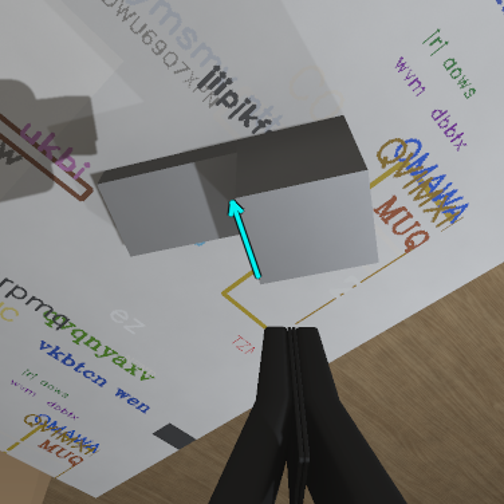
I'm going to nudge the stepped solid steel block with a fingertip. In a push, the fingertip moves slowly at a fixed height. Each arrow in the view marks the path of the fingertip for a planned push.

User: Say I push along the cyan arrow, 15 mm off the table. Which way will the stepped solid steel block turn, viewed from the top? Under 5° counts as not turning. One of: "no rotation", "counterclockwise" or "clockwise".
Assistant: clockwise
